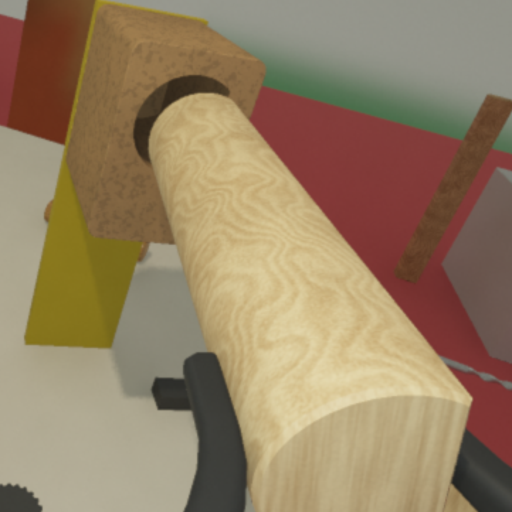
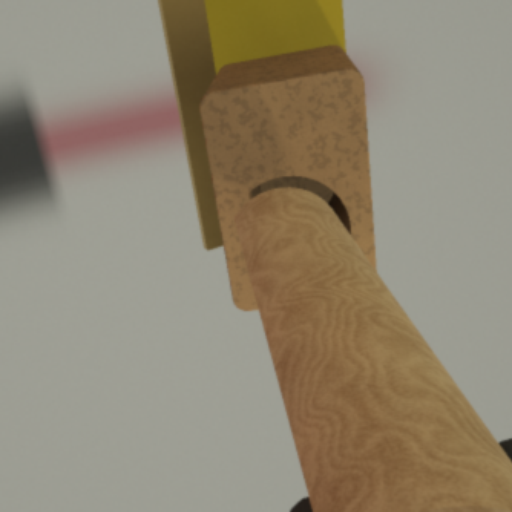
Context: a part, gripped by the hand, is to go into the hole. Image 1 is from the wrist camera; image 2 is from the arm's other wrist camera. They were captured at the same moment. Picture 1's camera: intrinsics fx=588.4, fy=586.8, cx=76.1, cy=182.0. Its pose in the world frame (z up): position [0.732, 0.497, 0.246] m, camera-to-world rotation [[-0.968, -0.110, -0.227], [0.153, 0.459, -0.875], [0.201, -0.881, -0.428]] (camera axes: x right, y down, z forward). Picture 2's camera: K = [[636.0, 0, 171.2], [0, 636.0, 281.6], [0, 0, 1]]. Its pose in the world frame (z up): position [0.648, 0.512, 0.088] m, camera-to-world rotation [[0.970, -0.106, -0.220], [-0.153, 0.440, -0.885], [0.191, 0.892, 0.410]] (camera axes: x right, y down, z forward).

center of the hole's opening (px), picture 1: (186, 127)
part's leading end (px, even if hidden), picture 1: (200, 142)
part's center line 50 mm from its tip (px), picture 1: (233, 204)
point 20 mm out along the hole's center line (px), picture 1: (204, 148)
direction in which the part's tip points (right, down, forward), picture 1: [0.00, -0.43, 0.90]
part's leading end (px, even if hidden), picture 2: (282, 241)
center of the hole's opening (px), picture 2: (290, 232)
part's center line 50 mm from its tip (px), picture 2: (311, 308)
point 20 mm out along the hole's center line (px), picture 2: (290, 255)
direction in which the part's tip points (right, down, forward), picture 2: [0.00, -0.43, 0.90]
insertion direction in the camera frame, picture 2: [0.15, -0.44, 0.89]
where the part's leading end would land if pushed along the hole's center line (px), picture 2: (282, 230)
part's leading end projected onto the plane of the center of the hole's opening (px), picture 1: (191, 132)

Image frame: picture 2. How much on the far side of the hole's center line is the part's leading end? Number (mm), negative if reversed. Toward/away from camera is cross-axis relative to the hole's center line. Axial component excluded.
-1

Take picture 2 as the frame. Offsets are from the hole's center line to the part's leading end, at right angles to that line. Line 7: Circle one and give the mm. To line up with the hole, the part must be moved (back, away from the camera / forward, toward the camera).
Back, away from the camera, 1 mm

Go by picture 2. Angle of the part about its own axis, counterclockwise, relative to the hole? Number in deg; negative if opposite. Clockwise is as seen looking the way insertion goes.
17

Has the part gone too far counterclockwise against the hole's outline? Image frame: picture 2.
Yes

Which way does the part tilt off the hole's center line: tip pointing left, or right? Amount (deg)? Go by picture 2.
left, 9°

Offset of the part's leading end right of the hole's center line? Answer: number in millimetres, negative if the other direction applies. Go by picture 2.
-3

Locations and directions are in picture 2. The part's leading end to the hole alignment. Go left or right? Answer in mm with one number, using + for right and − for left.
3

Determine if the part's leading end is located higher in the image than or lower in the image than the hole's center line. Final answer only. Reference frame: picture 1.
lower
